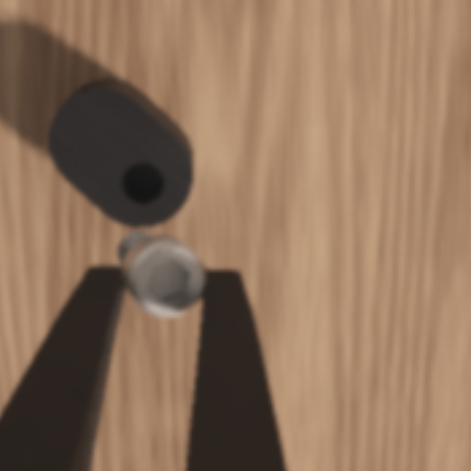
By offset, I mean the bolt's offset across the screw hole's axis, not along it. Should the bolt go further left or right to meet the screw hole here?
left
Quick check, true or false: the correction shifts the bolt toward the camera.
True
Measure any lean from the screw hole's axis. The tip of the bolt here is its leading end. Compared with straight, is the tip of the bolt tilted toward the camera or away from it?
The tip is tilted 12° away from the camera.
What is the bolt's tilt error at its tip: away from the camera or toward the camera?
The tip is off by 12° away from the camera.
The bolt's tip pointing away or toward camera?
away
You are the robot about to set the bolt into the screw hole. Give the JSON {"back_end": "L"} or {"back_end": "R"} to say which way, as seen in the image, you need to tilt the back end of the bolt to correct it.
{"back_end": "L"}
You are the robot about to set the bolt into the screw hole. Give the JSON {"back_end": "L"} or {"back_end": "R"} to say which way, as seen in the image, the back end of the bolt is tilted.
{"back_end": "R"}
